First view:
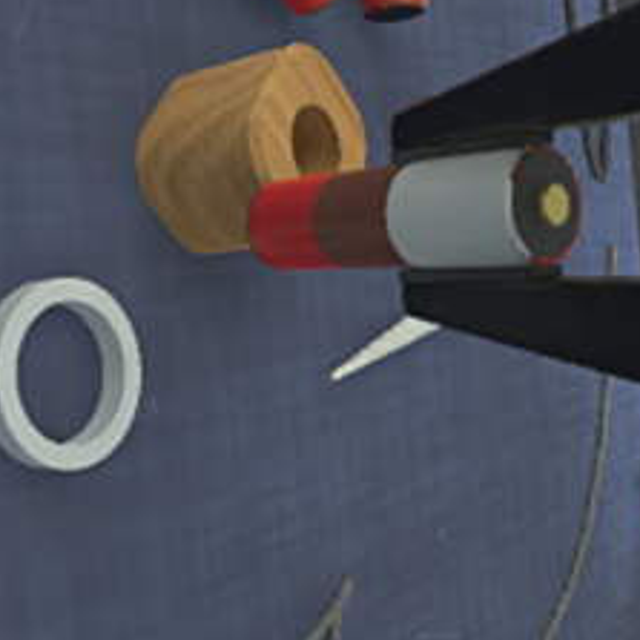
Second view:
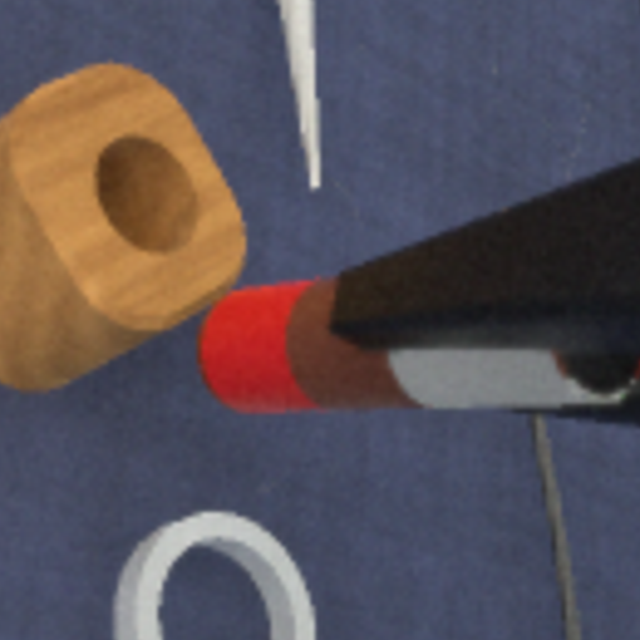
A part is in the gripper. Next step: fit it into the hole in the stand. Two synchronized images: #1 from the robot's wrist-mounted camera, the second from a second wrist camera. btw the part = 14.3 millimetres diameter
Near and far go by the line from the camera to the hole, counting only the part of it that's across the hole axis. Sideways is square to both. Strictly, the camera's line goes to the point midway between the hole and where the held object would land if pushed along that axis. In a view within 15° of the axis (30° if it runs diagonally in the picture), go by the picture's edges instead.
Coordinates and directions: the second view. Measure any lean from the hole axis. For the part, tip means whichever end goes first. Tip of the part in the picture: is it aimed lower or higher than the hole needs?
higher
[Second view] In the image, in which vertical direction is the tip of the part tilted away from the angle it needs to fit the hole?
Up
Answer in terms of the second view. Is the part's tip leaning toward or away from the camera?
It's leaning away from the camera.
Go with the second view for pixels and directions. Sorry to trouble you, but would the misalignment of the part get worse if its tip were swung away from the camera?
Yes
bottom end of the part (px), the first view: (280,225)
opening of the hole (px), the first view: (316,147)
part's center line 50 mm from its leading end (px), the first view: (547,205)
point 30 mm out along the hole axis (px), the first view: (478,115)
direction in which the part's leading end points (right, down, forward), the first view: [-0.58, 0.00, 0.82]
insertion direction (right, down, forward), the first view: [-0.75, 0.08, 0.65]
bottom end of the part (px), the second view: (243,351)
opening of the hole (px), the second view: (148,194)
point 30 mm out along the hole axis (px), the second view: (318,80)
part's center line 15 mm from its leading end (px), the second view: (331,344)
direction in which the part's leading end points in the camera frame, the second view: [-0.58, 0.00, 0.82]
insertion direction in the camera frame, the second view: [-0.57, 0.25, 0.78]
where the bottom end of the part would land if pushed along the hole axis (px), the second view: (227,359)
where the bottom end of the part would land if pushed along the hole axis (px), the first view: (264,227)
